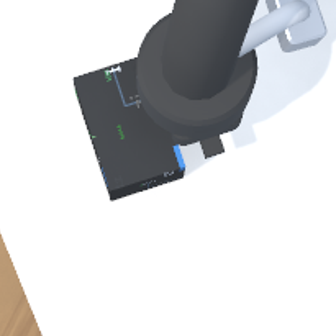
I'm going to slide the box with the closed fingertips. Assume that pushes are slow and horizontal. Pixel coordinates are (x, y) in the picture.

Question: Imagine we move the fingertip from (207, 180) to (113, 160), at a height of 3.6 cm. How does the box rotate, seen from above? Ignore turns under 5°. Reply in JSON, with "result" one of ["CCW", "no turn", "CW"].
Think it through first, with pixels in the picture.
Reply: In the picture, it goes mostly left.
The center of mass is at (129, 128).
The push's line passes below the center of mass.
Pushing left, below the center of mass, turns it clockwise.
Answer: {"result": "CW"}
